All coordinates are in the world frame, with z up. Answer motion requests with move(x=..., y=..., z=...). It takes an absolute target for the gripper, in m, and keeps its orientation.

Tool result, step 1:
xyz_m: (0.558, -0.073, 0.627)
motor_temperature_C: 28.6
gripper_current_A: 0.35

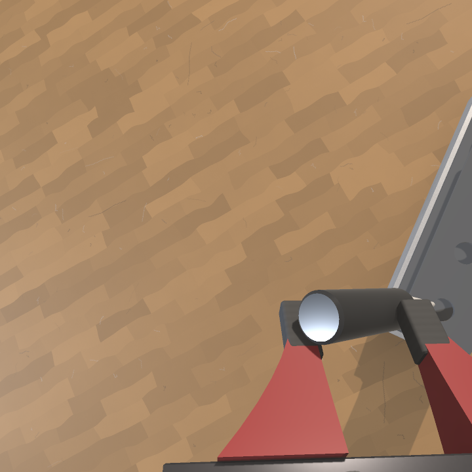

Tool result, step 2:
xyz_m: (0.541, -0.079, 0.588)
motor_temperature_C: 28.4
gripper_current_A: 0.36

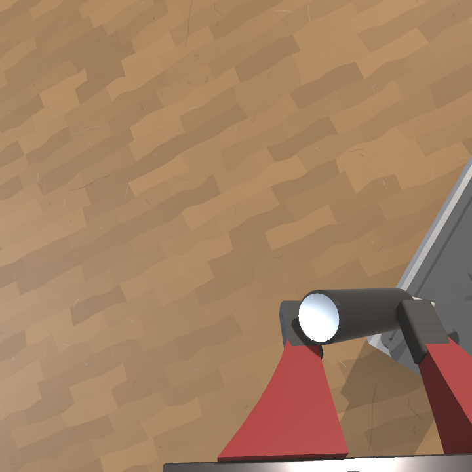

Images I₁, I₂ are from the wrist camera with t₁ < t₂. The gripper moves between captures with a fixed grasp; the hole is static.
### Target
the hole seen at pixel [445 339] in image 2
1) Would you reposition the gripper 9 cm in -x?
move(x=0.451, y=-0.079, z=0.588)
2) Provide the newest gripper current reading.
0.36 A
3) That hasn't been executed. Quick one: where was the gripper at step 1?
(0.558, -0.073, 0.627)
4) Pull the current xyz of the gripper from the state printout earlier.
(0.541, -0.079, 0.588)
